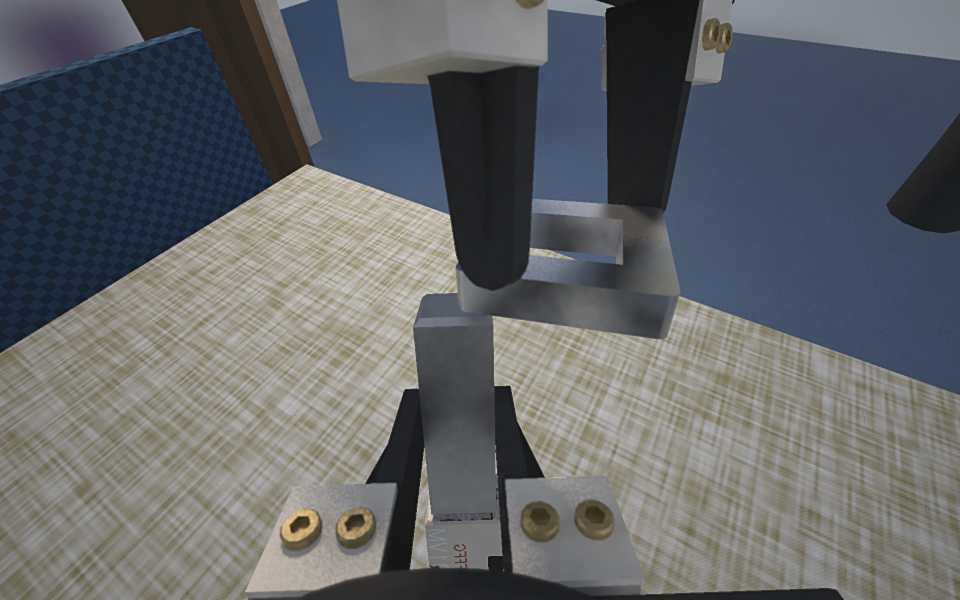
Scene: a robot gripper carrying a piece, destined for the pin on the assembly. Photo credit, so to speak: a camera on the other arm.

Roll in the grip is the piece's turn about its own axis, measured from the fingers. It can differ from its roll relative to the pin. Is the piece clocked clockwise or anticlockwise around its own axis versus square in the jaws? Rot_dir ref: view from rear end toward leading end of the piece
anticlockwise

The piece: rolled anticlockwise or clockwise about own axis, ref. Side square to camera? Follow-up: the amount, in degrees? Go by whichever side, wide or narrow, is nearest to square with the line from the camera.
clockwise, 3°

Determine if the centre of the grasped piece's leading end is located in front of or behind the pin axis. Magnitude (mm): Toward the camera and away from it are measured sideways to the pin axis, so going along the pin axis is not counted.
behind, 5 mm

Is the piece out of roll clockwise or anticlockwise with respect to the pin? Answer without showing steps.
clockwise

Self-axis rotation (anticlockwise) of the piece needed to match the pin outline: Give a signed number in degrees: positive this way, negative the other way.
17

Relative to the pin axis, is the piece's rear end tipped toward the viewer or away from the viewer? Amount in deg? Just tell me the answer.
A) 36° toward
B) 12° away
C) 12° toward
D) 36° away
C

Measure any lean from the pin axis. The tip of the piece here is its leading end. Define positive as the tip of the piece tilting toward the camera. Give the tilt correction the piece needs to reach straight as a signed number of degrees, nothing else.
12

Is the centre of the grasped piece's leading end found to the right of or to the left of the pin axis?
right

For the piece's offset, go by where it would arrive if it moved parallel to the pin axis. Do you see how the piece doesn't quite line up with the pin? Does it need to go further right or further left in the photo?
It needs to go further left.

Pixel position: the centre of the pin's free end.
[454, 304]

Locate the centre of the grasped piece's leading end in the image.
[566, 273]

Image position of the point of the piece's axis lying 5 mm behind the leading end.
[568, 254]

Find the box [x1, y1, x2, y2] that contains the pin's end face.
[420, 292, 486, 318]

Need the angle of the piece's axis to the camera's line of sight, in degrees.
60°

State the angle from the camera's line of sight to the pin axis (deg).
67°

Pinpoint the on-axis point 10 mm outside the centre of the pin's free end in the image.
[452, 262]

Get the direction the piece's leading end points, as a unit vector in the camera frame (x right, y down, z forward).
[0.03, 0.83, 0.56]

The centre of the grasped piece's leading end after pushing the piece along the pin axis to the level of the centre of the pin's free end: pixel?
[565, 296]
